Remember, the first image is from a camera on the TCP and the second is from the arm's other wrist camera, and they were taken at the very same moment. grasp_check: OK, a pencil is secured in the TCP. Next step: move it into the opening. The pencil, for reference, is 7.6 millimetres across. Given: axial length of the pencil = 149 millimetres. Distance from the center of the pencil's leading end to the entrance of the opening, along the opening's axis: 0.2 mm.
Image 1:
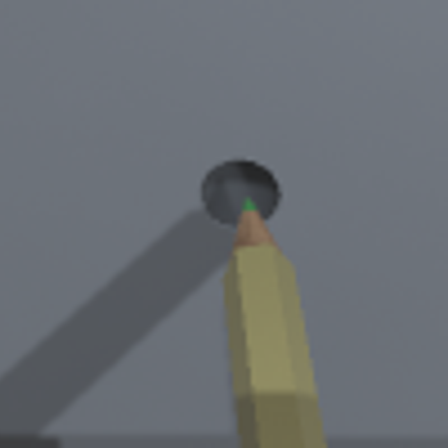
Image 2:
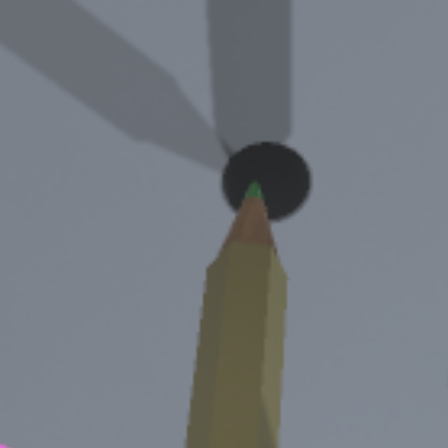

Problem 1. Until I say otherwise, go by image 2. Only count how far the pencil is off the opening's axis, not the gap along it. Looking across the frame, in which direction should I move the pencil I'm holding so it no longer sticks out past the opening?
To the right.

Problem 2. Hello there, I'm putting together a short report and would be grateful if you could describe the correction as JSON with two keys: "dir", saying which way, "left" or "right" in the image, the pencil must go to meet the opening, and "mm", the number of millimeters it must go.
{"dir": "right", "mm": 1}

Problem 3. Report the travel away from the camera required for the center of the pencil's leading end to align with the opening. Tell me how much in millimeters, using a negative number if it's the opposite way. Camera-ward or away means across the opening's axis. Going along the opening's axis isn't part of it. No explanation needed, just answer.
0

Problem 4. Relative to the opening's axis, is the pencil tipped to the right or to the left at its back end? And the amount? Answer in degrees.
left, 5°

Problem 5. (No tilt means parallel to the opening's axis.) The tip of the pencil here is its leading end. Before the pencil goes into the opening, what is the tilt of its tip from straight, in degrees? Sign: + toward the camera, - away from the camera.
+5°

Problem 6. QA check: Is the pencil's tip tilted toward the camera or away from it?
The tip is tilted 5° toward the camera.
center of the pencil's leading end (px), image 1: (248, 201)
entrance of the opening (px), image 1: (240, 195)
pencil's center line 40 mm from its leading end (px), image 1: (277, 411)
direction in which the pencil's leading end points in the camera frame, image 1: [-0.20, -0.42, 0.88]
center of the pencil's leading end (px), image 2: (255, 185)
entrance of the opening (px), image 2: (266, 182)
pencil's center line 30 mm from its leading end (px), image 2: (238, 369)
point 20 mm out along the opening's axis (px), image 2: (274, 282)
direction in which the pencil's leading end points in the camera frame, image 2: [0.13, -0.56, 0.82]
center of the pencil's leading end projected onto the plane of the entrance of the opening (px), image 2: (254, 184)
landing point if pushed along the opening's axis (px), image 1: (248, 200)
